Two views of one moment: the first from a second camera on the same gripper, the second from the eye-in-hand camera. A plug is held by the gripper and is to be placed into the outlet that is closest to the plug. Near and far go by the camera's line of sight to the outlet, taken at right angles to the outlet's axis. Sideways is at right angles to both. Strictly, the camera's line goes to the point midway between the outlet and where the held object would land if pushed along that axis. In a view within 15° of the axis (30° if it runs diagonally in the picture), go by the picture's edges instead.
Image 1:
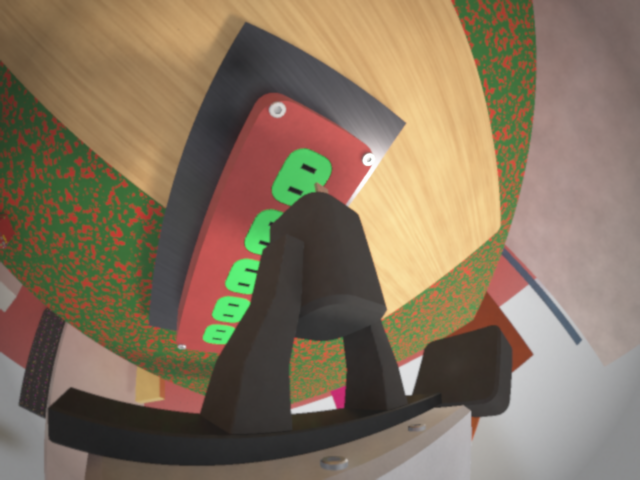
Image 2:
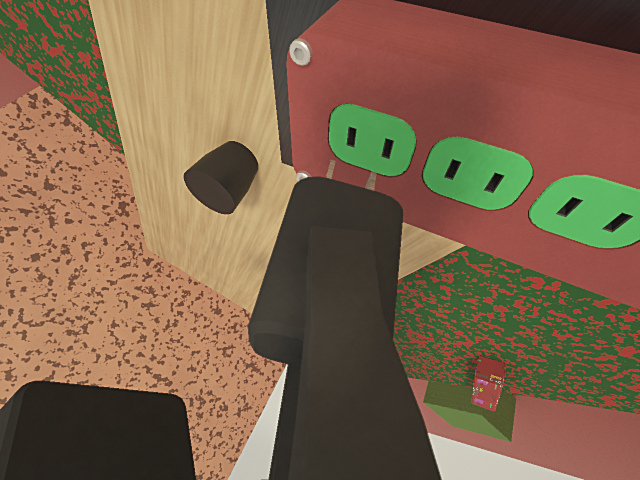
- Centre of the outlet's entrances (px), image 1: [302, 180]
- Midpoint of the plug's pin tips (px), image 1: [310, 195]
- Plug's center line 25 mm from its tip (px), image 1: [317, 242]
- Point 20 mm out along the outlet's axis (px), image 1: [313, 201]
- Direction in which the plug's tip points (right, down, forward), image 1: [-0.14, -0.77, 0.62]
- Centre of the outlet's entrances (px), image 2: [369, 143]
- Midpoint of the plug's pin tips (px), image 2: [351, 172]
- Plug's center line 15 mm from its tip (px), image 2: [343, 210]
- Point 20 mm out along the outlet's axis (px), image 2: [345, 182]
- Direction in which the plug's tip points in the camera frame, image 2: [0.19, -0.82, 0.53]
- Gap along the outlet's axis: 15.3 mm
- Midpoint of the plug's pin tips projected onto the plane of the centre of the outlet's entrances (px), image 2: [369, 142]
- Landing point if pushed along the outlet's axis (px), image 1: [302, 179]

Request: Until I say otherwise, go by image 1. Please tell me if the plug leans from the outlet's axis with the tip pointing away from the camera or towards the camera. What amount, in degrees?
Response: 7° towards

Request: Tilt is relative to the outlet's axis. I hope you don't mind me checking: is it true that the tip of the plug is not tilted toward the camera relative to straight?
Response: No

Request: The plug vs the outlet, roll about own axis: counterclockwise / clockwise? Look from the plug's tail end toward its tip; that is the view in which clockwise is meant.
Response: Clockwise

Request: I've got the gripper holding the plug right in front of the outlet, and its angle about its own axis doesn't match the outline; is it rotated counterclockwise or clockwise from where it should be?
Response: It's rotated 9° clockwise from where it should be.

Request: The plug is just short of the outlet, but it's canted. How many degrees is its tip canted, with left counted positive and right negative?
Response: -12°

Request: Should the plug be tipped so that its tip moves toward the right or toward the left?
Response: Its tip should move toward the left.

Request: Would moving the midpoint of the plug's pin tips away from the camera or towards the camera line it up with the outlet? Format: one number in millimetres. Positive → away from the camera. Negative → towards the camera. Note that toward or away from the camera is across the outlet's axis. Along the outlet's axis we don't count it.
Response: 0.0
